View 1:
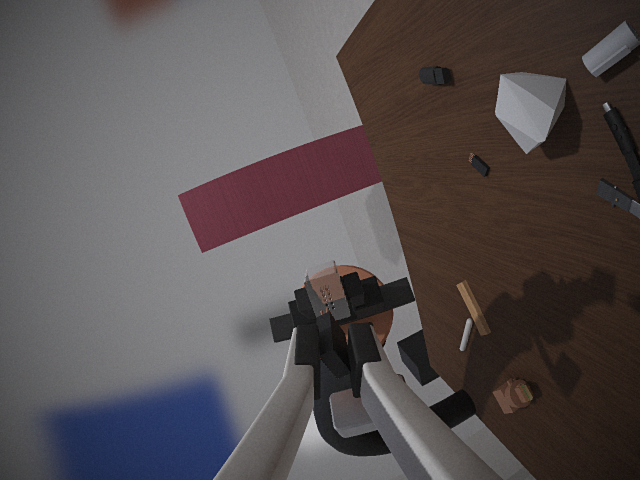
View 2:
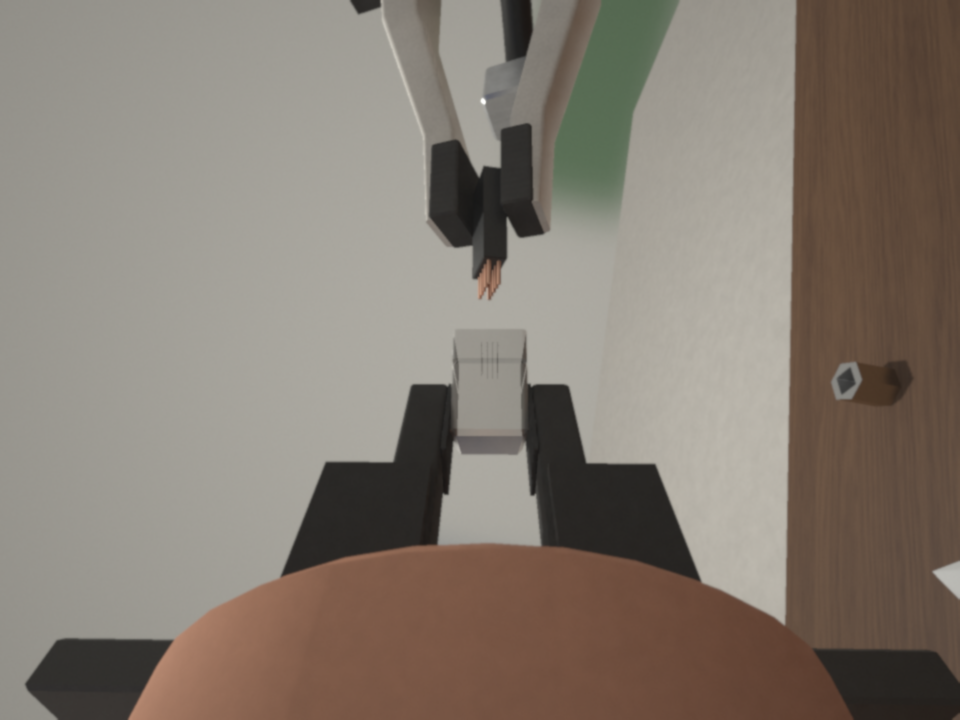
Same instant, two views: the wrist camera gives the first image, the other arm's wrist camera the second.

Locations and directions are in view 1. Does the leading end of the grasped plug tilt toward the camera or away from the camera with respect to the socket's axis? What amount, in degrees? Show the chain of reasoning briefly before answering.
If it were straight, the grasped plug would be seen about 26° from end-on
It's seen about 32° from end-on
Its tail end leans 32 - 26 = 6° away from the camera, so its leading end points toward the camera
Answer: toward, 6°
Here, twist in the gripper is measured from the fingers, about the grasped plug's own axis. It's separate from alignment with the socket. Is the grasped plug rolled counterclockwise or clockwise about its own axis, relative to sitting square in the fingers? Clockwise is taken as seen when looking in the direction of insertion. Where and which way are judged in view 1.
counterclockwise
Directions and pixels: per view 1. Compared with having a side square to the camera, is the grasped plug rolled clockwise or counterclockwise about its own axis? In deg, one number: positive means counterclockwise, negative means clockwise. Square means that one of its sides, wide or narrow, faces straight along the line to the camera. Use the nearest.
25
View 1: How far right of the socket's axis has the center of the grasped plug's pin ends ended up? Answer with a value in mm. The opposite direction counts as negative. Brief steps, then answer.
Leading end at (330, 318), socket at (327, 299)
Gap along the axis ≈ 14.5 mm
Pushed straight in, it lands at (329, 305)
Its miss has a component of 1.1 px right
Scale that way ≈ 2.08 px/mm
Offset = 1.1 / 2.08 = 0.5 mm
Answer: 0.5
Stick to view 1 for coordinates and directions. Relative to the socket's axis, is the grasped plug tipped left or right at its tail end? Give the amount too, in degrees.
right, 1°
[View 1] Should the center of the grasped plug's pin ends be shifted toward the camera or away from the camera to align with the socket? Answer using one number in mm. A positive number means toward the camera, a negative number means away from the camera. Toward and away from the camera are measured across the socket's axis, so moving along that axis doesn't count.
3.0
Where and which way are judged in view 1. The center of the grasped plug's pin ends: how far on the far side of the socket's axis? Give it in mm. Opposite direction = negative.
3.0
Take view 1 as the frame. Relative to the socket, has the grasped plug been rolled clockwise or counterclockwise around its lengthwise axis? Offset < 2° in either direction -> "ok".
counterclockwise
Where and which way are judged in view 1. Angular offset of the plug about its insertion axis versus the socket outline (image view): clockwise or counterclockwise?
counterclockwise
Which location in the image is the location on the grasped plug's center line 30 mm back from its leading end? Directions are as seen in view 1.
(335, 361)
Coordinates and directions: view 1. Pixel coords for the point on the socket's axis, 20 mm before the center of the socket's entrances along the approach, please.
(328, 317)
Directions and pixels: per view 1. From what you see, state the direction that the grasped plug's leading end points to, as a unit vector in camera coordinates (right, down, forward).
[-0.01, -0.24, 0.97]
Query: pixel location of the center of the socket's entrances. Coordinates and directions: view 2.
(489, 349)
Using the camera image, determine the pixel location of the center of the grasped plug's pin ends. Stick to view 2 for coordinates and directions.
(489, 291)
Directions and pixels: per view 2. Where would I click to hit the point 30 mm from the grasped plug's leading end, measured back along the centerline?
(488, 187)
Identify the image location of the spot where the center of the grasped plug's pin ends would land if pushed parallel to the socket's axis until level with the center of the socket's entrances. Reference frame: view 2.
(489, 344)
